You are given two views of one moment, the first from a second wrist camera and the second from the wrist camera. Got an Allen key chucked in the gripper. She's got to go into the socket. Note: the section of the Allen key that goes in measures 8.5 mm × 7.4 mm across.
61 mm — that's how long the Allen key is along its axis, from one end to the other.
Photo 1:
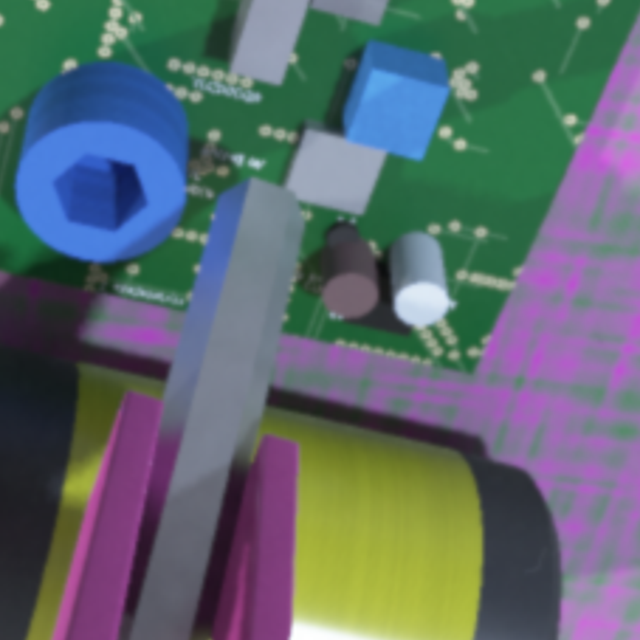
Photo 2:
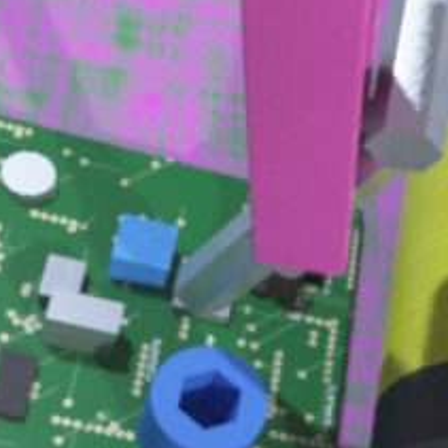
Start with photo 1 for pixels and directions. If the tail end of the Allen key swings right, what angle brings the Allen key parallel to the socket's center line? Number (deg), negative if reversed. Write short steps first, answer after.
Tip at (263, 205)
30 mm back along its center line: (199, 461)
If it were straight, that would be at (265, 416)
The difference has a component of 62.0 px left
At about 12.27 px/mm, that's 62.0 / 12.27 = 5.1 mm
Its tail end leans asin(5.1 / 30) = 10° that way, so its tip points right
Answer: +10
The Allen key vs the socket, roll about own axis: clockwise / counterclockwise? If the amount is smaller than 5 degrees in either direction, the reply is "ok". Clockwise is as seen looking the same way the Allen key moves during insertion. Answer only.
ok
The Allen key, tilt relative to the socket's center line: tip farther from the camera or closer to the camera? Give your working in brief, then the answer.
If it were straight, the Allen key would be seen about 34° from end-on
It's seen about 47° from end-on
Its tail end leans 47 - 34 = 13° farther from the camera, so its tip points closer to the camera
Answer: closer
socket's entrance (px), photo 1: (100, 193)
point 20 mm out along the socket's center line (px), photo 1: (84, 322)
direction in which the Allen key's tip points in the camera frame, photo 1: [0.14, -0.72, 0.68]
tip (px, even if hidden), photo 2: (199, 290)
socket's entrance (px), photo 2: (210, 399)
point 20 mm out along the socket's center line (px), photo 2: (242, 328)
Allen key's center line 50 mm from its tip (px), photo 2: (379, 142)
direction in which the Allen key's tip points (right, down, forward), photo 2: [-0.52, 0.36, 0.77]
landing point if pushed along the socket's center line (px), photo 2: (195, 299)
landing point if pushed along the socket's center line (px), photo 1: (263, 189)
